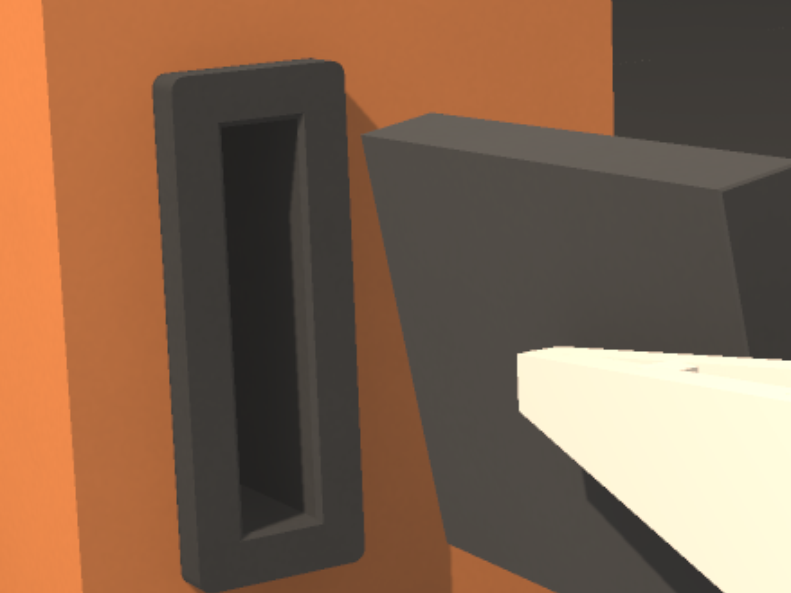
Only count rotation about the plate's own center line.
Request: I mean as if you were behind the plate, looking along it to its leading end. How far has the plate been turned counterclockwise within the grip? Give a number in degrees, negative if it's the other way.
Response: 10
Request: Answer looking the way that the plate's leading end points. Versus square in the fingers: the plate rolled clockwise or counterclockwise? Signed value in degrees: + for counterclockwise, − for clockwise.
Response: 10
